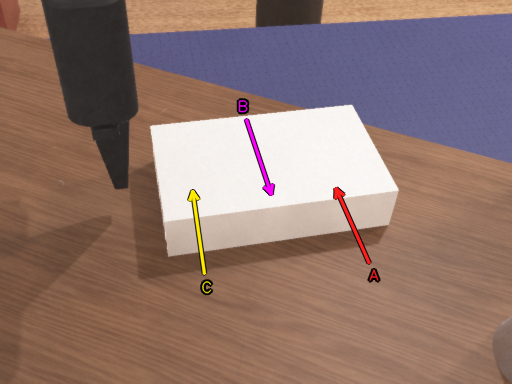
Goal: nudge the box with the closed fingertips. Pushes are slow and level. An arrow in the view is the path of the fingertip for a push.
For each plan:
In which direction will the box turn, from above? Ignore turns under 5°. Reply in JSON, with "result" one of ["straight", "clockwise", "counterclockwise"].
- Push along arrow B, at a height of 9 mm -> {"result": "straight"}
